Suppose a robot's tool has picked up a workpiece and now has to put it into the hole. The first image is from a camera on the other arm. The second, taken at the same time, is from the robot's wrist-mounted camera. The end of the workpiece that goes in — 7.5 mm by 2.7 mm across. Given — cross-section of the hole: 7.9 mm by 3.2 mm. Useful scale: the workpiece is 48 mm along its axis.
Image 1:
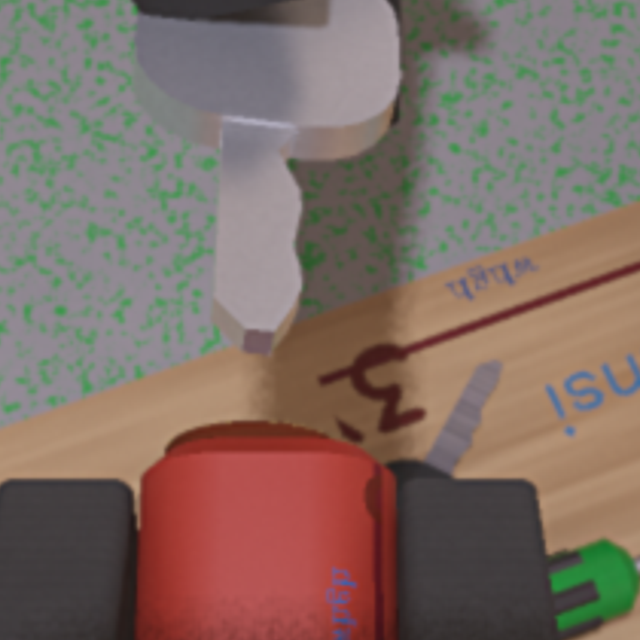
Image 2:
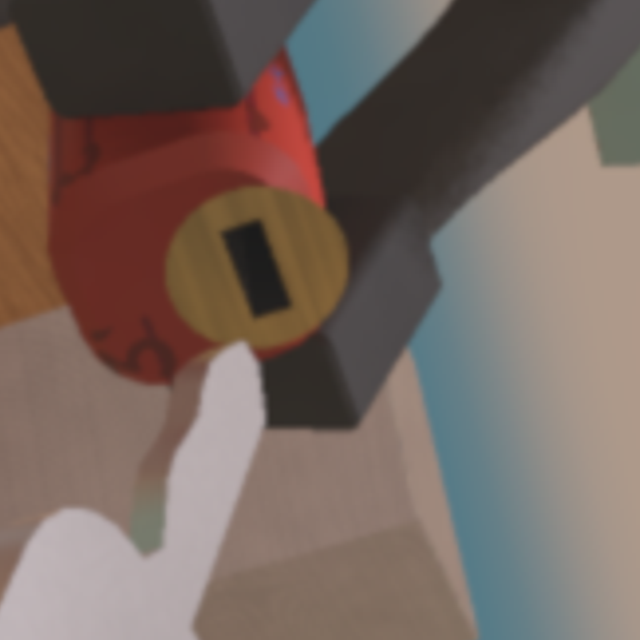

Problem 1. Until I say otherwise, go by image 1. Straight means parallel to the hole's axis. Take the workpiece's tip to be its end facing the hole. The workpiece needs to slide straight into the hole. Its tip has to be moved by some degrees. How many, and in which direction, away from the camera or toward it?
18 degrees, away from the camera.
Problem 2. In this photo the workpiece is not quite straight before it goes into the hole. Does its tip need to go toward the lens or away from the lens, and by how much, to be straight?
Away from the lens, 18°
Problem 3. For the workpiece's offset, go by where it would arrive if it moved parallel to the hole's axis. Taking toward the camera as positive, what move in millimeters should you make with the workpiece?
2.4 mm
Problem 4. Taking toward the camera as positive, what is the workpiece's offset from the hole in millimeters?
-2.4 mm
